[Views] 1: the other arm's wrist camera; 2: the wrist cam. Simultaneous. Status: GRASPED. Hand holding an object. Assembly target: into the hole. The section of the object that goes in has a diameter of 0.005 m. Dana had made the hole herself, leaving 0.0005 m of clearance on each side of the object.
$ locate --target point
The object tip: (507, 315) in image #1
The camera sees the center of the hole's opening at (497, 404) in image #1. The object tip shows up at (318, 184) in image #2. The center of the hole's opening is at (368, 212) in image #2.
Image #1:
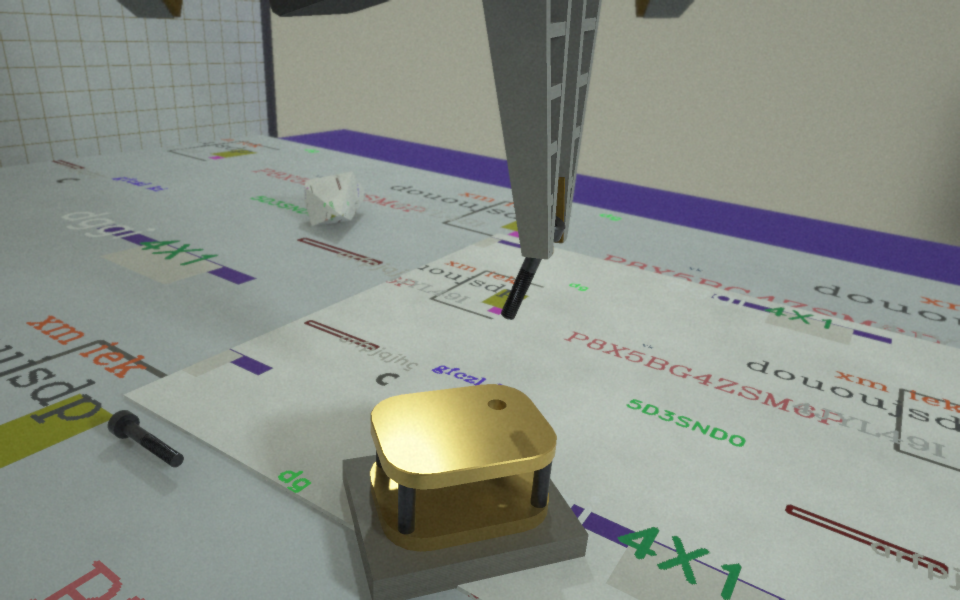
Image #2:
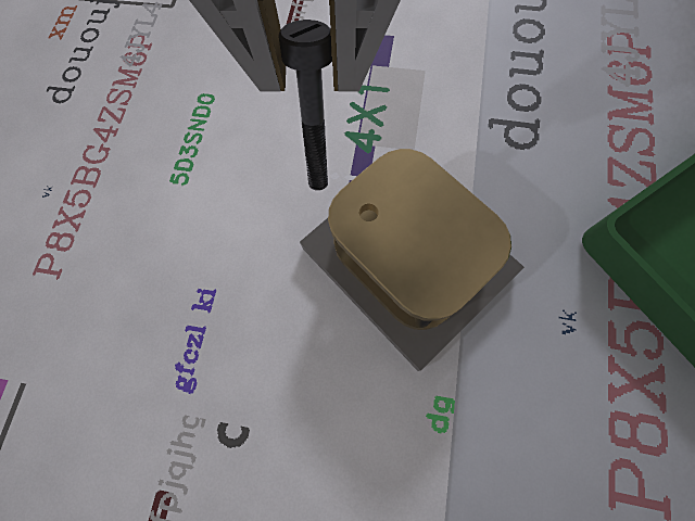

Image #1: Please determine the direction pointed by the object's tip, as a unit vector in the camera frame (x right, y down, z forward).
[-0.32, 0.78, 0.53]
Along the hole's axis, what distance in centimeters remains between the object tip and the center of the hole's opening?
2.53 cm
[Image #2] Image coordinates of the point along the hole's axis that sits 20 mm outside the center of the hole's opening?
(368, 181)
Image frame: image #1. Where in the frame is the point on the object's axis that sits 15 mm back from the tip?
(524, 277)
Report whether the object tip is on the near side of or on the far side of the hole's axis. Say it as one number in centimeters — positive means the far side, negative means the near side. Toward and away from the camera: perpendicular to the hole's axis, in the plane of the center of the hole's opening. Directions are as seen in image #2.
-0.19
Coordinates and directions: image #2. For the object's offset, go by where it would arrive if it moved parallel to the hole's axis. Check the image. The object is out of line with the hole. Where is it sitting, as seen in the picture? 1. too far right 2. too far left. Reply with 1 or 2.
2
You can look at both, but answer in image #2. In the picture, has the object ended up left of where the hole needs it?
Yes
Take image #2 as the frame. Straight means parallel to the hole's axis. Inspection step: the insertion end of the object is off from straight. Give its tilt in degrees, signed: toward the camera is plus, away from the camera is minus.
18°
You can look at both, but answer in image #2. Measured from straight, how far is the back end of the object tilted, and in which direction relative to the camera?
18°, away from the camera
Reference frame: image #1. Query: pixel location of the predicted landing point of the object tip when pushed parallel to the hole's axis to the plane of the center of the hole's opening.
(501, 384)
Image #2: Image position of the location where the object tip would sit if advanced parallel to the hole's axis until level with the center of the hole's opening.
(328, 223)
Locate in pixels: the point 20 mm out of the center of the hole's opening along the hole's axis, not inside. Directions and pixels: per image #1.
(502, 348)
